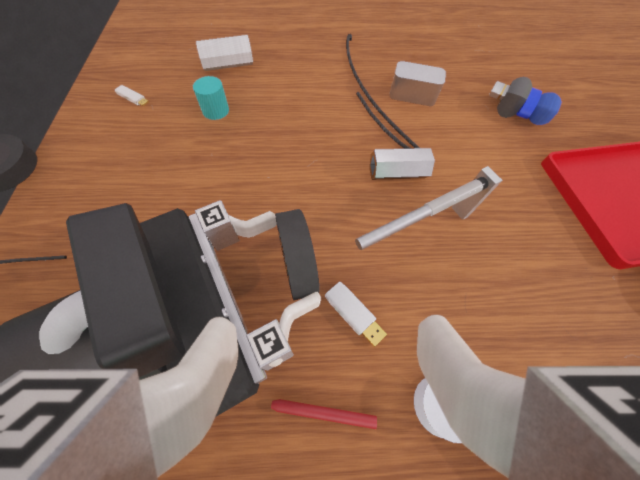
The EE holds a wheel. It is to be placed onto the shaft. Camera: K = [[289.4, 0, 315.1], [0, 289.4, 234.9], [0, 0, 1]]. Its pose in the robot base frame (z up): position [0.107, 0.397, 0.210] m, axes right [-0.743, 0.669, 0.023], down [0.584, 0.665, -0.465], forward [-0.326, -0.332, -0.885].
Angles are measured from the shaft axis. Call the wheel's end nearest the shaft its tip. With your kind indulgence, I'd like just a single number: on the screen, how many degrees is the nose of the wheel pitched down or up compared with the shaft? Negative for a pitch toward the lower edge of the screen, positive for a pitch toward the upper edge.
-13°
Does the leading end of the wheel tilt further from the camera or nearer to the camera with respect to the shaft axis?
Nearer
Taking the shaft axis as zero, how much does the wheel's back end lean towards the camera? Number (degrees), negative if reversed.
-5
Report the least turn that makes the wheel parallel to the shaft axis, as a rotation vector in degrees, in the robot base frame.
[0, 1, 14]
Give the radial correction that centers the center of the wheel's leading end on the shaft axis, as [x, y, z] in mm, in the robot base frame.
[2.2, 9.1, -3.1]
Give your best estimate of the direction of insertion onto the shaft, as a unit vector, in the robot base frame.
[-0.97, 0.24, 0.00]
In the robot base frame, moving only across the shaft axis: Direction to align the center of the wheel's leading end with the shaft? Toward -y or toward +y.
+y
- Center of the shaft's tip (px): (358, 244)
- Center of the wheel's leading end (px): (308, 251)
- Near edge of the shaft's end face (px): (360, 243)
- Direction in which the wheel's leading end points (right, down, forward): [0.97, -0.20, 0.14]
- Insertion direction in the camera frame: [0.88, -0.41, 0.24]
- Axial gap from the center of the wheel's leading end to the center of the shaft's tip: 31.4 mm
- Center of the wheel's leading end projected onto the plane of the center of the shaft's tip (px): (351, 230)
